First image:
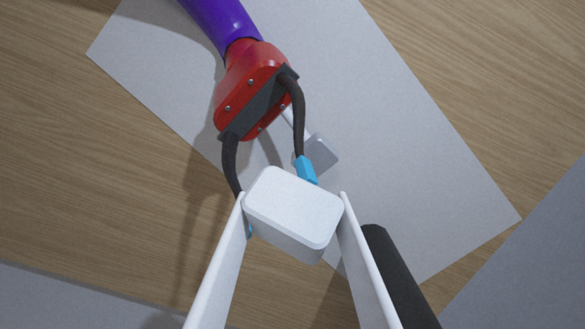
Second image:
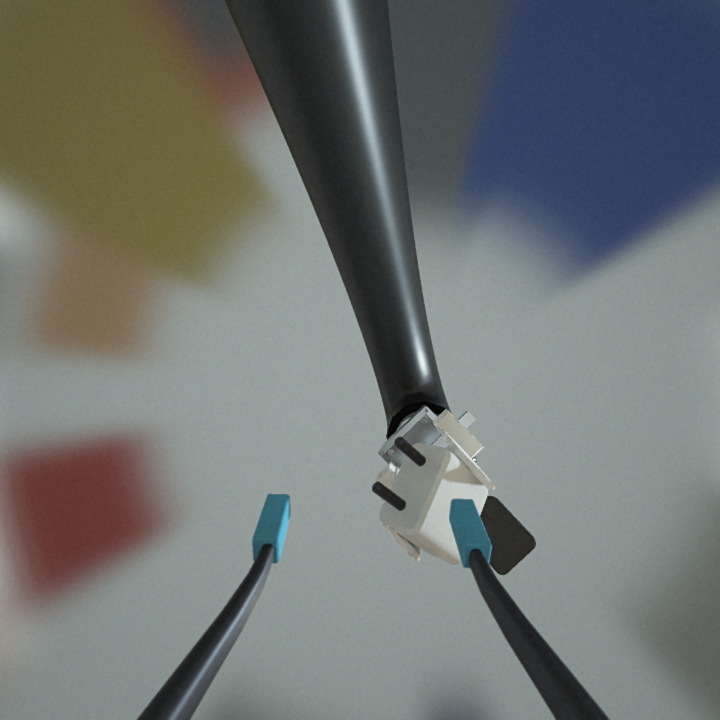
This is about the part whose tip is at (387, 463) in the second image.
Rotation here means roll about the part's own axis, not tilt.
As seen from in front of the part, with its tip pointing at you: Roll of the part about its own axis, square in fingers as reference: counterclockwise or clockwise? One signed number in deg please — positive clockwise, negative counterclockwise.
-29
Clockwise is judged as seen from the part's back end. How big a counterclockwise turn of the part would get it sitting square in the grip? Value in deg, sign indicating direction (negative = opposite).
29
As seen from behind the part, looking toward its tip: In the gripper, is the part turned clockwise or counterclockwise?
Clockwise
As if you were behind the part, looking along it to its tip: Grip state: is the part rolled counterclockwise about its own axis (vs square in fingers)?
No
